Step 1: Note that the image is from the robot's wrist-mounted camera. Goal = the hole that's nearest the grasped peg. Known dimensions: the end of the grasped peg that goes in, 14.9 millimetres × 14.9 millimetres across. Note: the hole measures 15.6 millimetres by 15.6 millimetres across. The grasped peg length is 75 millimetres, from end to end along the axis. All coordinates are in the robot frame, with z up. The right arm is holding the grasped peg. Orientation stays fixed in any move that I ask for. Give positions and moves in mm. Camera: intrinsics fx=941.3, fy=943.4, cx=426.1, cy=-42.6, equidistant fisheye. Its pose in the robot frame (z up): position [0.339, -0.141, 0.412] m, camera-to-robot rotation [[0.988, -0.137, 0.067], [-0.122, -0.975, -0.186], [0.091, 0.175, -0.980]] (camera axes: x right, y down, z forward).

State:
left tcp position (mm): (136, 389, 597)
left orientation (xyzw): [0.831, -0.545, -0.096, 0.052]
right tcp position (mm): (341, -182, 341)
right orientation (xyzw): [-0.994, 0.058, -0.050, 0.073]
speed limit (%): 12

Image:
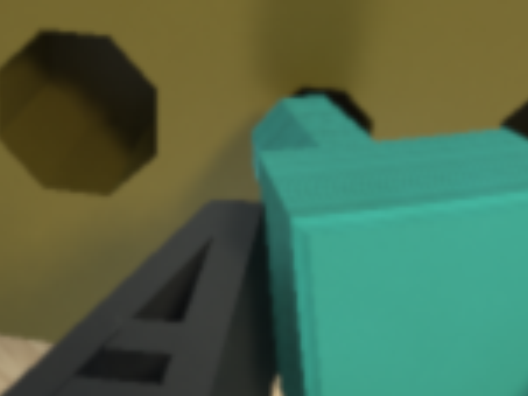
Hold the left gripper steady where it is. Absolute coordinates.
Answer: (136, 389, 597)
